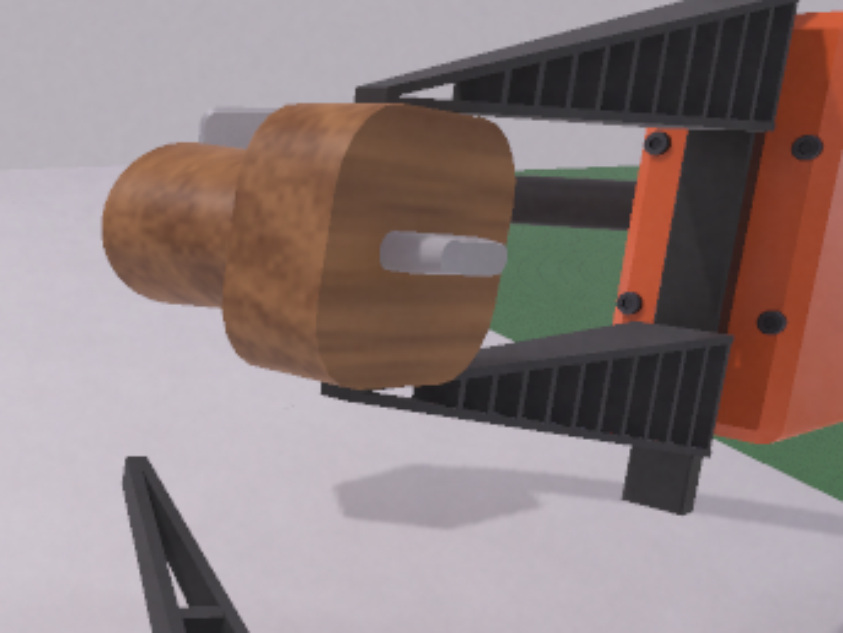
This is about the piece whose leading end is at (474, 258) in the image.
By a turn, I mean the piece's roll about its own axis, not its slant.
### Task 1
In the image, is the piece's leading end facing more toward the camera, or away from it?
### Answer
toward

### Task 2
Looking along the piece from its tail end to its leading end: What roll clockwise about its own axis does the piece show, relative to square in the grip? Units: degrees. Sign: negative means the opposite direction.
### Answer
-3

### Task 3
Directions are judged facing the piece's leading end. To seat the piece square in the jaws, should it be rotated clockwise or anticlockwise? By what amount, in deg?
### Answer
anticlockwise, 3°
